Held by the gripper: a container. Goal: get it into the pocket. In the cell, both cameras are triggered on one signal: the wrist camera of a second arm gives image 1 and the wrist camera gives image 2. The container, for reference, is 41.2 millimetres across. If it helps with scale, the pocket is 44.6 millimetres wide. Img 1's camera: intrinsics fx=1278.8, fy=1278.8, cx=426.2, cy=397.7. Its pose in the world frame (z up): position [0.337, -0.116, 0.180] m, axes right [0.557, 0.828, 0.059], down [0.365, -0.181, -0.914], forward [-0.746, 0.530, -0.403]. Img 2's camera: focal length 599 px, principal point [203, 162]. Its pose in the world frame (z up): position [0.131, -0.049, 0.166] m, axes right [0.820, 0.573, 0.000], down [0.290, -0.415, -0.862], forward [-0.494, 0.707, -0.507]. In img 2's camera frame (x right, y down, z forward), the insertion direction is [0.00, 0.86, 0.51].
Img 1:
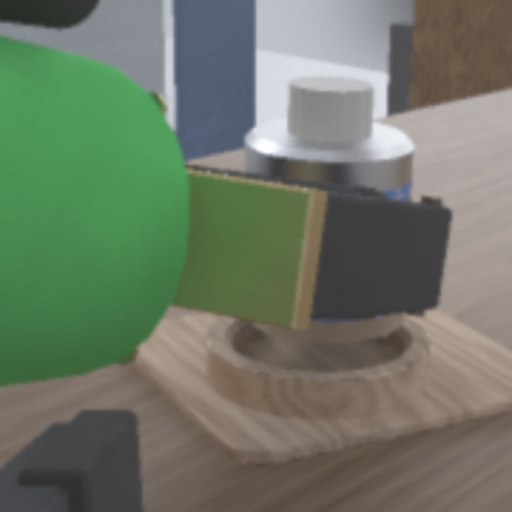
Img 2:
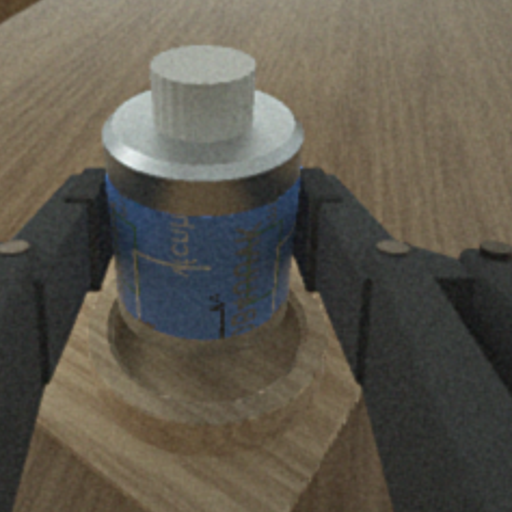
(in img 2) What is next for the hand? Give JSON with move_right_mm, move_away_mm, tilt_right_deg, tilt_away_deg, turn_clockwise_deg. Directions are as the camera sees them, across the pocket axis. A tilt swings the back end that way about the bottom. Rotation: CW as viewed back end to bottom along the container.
{"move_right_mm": 1.0, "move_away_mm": -5.2, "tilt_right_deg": 0, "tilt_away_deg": 0, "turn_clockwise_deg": 0}
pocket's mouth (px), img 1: [319, 335]
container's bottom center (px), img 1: [324, 320]
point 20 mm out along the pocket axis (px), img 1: [321, 261]
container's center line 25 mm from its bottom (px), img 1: [327, 227]
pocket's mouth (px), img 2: [207, 319]
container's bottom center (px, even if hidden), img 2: [203, 297]
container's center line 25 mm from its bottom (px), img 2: [203, 213]
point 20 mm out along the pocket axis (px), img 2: [207, 254]
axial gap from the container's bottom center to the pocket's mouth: 0.2 cm
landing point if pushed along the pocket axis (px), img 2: [203, 303]
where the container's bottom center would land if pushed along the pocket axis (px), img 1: [324, 328]
